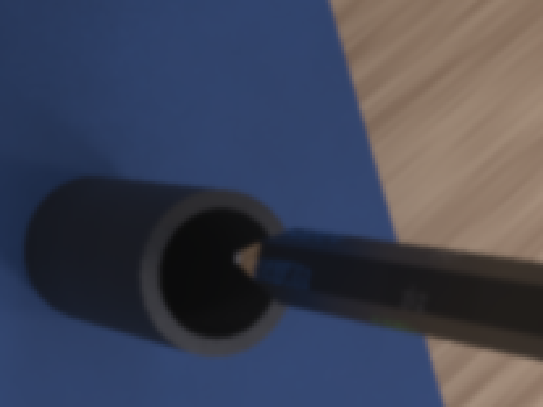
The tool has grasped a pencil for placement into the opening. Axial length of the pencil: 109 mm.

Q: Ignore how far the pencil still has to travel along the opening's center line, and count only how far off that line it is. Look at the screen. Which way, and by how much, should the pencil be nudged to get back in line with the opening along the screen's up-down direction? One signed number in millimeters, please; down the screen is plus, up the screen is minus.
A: +2 mm

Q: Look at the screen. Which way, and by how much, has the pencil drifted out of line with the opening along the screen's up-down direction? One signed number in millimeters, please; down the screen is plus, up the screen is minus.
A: -2 mm

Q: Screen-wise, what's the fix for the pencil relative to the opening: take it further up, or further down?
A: Take it further down on the screen.

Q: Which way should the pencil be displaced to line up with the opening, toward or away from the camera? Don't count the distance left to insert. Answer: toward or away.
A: toward

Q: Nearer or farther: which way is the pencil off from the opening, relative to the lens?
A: Farther
